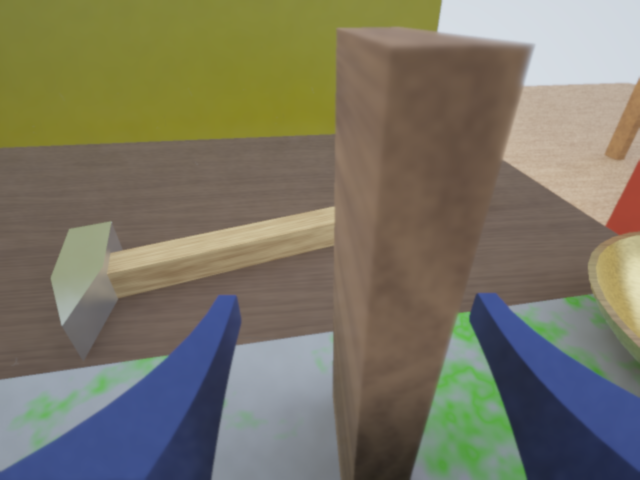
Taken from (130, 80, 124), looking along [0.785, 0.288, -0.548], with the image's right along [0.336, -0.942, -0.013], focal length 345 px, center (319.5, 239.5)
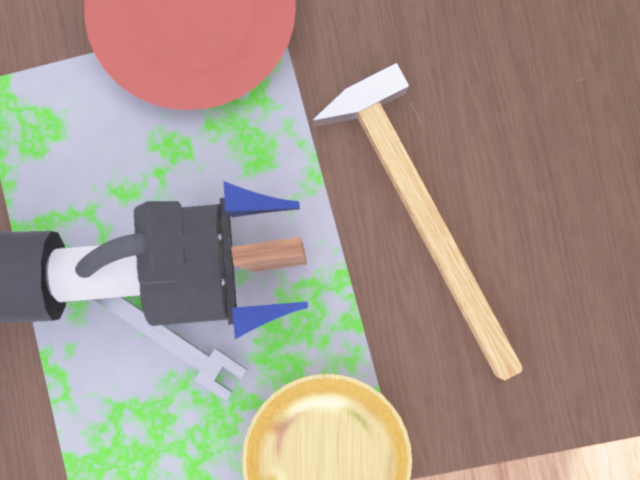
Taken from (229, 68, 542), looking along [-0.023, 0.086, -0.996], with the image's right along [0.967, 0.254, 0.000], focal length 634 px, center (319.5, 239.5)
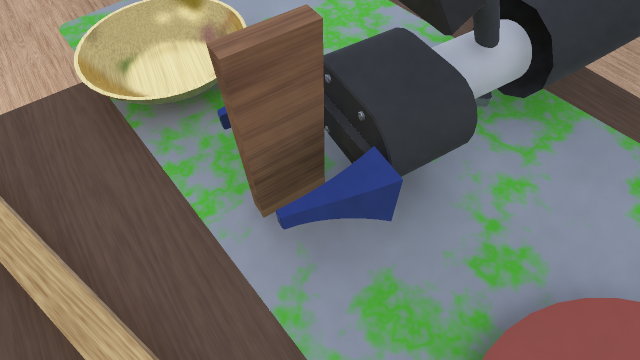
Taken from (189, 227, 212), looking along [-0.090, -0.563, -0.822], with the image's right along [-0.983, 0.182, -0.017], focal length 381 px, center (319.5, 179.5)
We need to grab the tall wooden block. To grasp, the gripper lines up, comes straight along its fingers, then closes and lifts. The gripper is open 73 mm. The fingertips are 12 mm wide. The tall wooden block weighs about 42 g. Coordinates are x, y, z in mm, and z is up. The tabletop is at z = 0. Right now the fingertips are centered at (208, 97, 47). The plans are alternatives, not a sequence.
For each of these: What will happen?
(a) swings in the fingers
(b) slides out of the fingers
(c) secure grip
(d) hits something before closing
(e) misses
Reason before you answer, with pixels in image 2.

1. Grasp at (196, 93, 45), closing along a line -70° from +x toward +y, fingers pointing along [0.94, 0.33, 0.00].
Open fingertips: (283, 209) and (290, 302)
Their height above the table: 45 mm
Way in: clear.
The fingers overlap it by 33 mm from their tips.
Width at the pads: 11 mm
Once gripped, the pads press on it head-on.
Weight: about 42 g
Center of mass: (273, 256)
The pads can hold that.
Answer: c

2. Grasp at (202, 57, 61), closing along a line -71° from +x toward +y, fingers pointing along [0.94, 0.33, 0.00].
Open fingertips: (278, 253) and (286, 350)
Their height above the table: 61 mm
Way in: a finger hits the tall wooden block at (243, 253).
Answer: d

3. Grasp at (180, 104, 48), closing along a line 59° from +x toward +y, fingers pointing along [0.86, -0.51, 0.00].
Open fingertips: (237, 269) and (304, 204)
Their height above the table: 48 mm
Way in: clear.
The fingers overlap it by 5 mm from their tips.
They meet a corner or a slope.
That's too steep for friction to hold.
Answer: b
